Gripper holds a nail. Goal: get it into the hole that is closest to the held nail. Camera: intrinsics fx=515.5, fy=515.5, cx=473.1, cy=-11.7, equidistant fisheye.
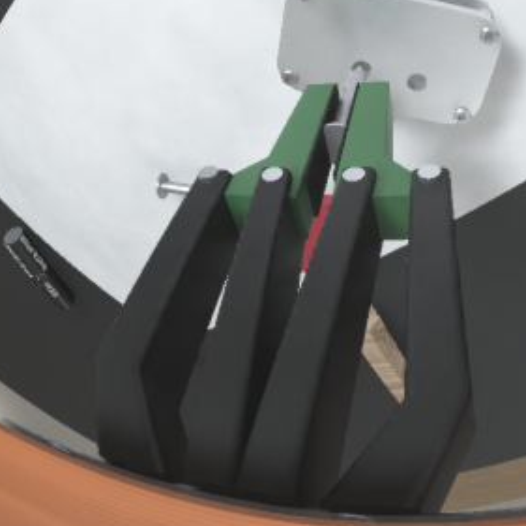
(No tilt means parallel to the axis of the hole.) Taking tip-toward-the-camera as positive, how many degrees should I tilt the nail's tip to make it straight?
3 degrees
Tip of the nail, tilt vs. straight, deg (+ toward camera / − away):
-3°
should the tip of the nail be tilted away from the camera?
no
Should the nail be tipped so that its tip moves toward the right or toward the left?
Its tip should move toward the left.
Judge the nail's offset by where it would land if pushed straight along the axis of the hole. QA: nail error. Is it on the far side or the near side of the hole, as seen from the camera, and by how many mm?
Near side, 3.9 mm
